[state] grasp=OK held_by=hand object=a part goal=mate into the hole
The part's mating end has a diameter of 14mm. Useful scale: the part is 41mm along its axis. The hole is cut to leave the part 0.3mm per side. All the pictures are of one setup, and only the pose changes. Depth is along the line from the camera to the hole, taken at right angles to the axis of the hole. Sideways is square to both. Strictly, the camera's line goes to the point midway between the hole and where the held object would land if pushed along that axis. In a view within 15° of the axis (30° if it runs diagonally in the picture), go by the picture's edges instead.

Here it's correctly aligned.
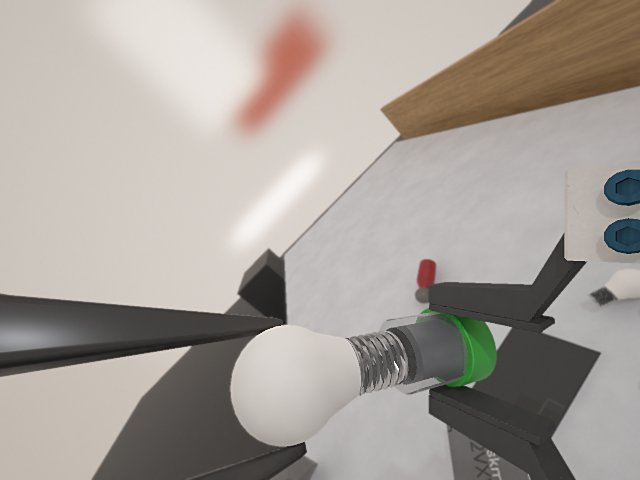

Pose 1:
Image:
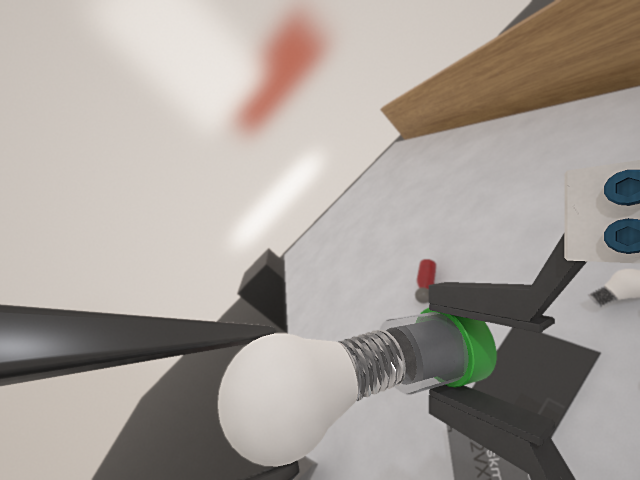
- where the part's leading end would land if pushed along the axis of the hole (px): [403, 352]

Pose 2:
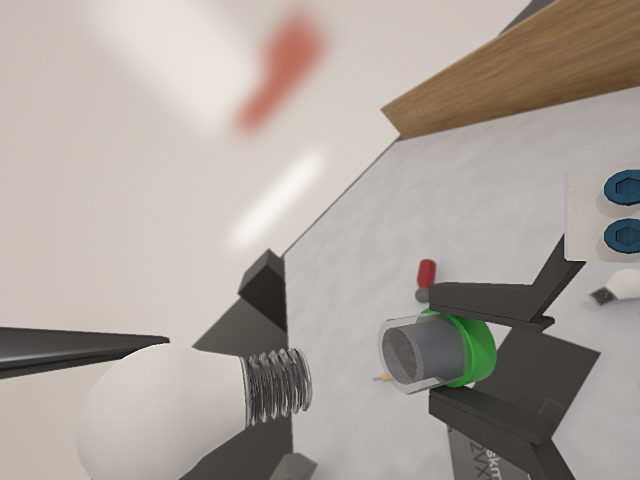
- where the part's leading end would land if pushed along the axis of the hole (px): [397, 355]

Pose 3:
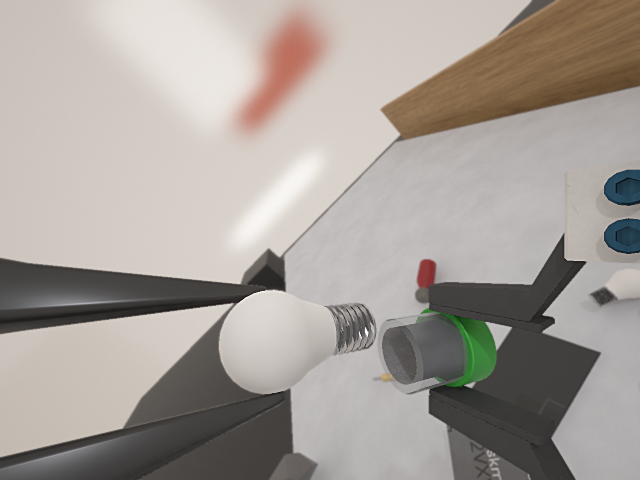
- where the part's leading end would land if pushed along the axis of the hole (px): [372, 323]
